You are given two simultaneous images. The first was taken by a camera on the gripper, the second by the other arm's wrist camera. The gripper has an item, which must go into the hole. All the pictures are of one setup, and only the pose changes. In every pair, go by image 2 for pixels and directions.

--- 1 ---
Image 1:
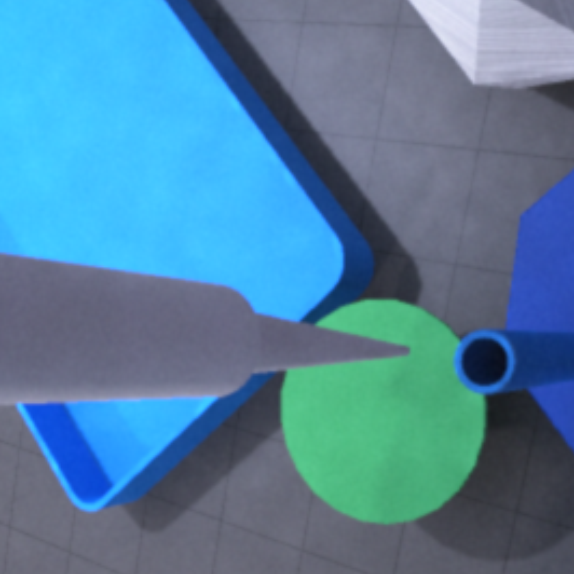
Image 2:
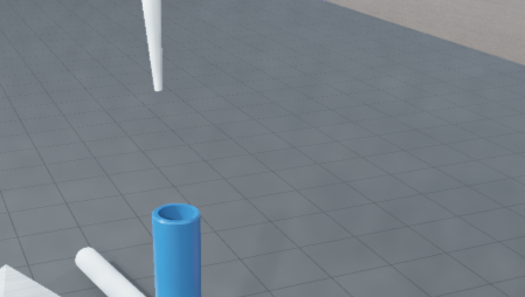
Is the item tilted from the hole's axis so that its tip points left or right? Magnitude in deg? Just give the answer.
2° right
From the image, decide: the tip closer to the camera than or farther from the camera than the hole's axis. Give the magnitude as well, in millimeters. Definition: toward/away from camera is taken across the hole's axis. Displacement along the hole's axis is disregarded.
1 mm farther
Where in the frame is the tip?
(158, 90)
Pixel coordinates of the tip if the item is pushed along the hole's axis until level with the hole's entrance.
(162, 211)

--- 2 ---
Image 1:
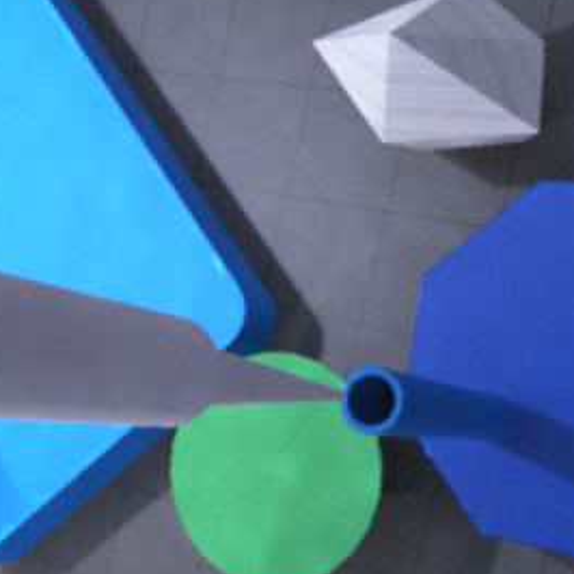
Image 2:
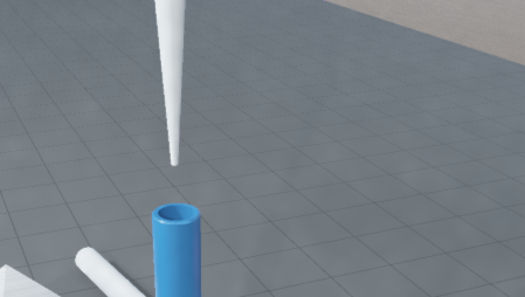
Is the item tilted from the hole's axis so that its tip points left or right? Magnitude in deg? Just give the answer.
0°
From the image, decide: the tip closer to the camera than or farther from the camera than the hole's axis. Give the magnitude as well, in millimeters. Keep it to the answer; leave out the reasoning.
0 mm
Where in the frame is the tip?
(174, 164)
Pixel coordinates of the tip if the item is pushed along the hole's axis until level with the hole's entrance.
(176, 212)

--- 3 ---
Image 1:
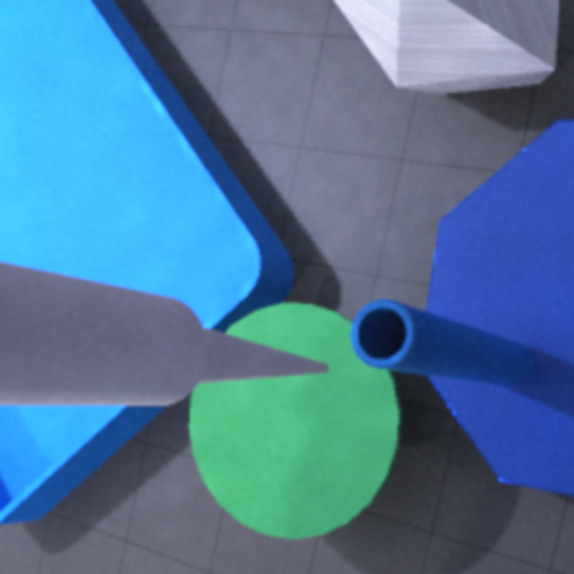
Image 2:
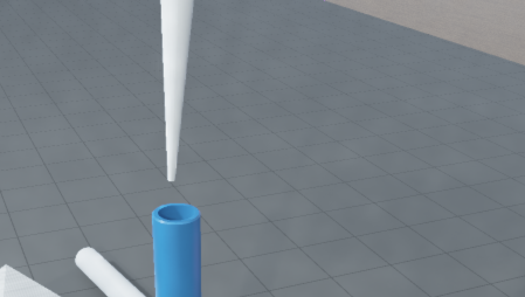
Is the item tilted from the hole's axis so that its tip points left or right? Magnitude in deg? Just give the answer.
3° left
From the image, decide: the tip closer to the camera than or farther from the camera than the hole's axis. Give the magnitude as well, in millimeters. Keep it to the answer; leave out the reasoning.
8 mm closer
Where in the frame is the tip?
(171, 179)
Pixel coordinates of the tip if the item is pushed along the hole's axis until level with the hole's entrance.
(173, 227)
